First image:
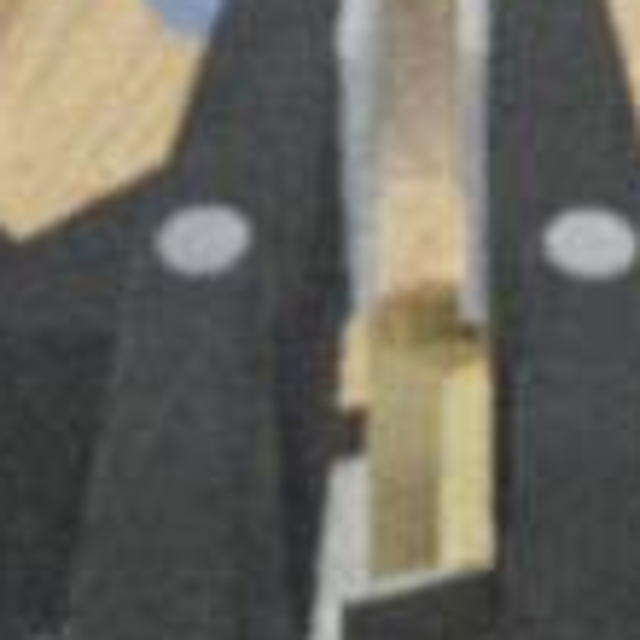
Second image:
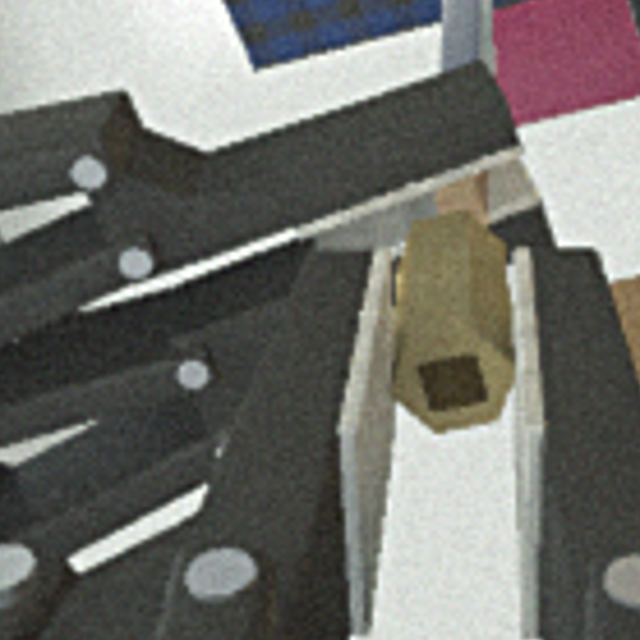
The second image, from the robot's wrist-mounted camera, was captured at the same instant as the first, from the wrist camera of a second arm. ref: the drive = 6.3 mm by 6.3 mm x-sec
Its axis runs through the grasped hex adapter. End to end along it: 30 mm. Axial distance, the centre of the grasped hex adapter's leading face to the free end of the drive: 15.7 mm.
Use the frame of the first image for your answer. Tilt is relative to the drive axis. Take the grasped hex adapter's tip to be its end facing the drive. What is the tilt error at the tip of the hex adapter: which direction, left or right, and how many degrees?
Right, 2°
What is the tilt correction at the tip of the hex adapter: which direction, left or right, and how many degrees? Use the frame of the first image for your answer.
Left, 2°
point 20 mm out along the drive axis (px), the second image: (460, 275)
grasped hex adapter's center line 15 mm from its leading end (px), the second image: (452, 314)
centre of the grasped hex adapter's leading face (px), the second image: (451, 256)
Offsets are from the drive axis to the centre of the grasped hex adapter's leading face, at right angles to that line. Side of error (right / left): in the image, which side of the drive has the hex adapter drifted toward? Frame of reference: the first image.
Right
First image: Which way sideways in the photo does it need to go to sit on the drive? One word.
left
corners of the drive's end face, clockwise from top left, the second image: (434, 199), (476, 187), (490, 225), (448, 237)
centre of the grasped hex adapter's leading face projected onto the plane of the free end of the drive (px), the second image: (453, 208)
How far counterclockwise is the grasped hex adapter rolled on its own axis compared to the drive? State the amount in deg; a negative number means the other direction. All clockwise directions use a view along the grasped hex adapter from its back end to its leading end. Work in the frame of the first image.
-4
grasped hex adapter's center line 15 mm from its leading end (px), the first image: (436, 457)
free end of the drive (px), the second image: (462, 212)
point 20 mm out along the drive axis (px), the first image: (429, 354)
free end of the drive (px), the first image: (426, 160)
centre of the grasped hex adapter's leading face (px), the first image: (440, 320)
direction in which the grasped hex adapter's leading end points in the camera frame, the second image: [0.02, -0.46, 0.89]
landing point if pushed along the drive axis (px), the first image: (438, 166)
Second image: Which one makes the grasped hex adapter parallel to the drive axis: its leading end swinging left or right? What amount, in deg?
2° right
